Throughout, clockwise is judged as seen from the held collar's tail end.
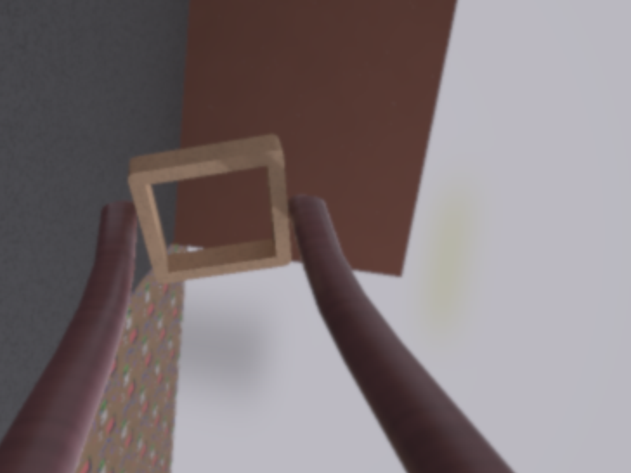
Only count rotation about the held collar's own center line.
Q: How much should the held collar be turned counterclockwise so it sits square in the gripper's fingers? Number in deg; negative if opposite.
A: -9
